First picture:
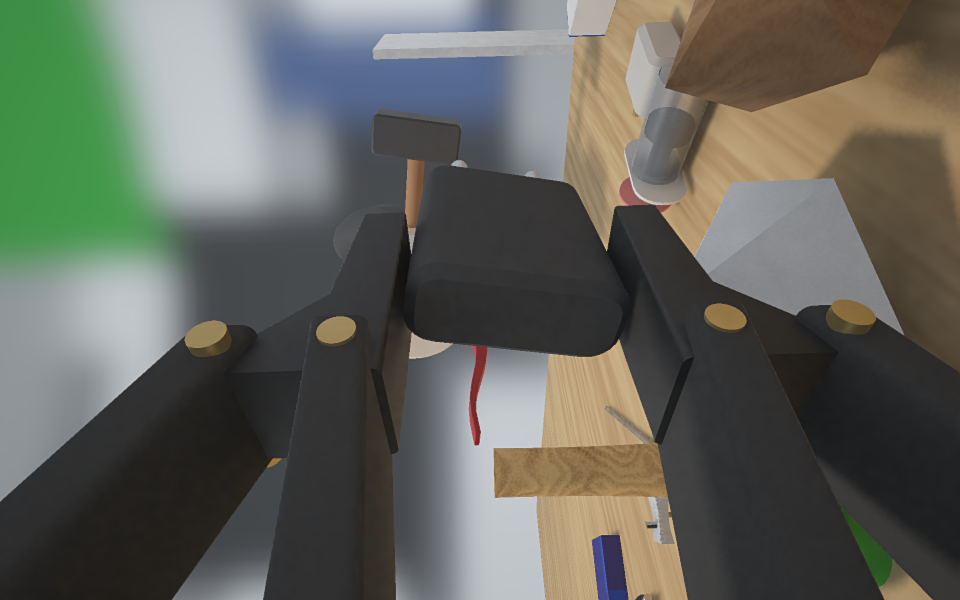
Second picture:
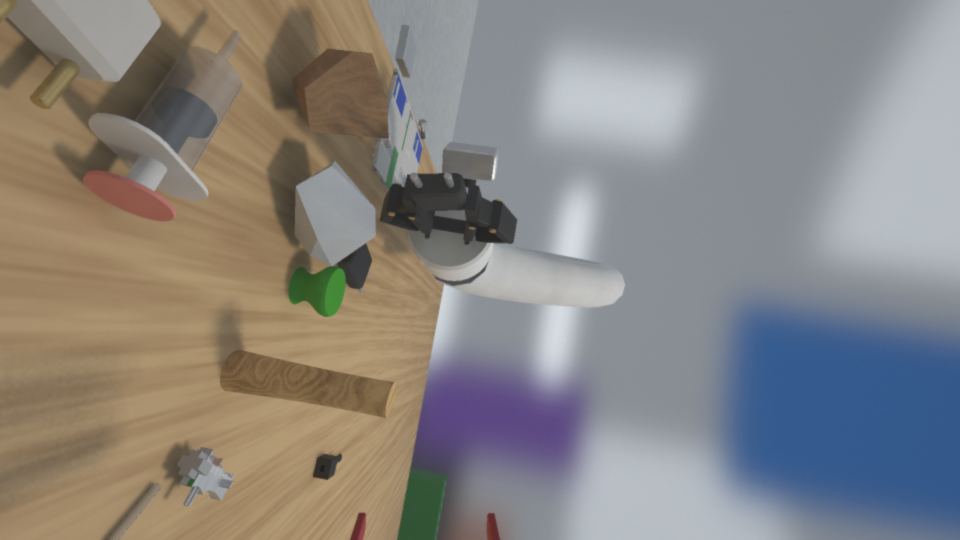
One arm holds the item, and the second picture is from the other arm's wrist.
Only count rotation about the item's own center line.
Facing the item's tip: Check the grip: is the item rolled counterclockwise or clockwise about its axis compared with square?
Counterclockwise
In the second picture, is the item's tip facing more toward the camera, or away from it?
Toward
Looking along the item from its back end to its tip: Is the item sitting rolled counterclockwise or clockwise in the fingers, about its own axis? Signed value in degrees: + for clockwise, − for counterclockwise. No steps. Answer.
10.3
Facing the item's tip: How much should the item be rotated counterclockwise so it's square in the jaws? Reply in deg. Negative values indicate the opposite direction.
-10.3
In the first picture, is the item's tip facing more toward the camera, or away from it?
Away
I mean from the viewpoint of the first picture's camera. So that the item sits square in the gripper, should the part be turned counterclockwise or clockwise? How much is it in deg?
Counterclockwise, 10.3°
